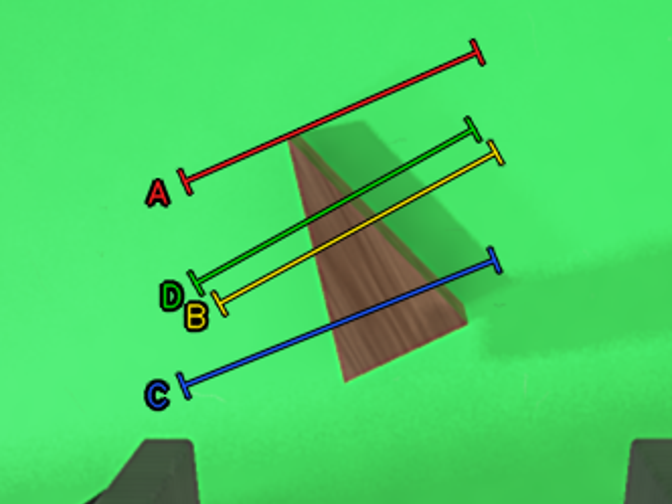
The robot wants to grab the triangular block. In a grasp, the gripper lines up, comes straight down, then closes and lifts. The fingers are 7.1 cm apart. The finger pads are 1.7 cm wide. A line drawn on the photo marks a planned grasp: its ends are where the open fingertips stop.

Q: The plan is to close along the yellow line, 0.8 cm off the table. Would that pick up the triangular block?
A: Yes
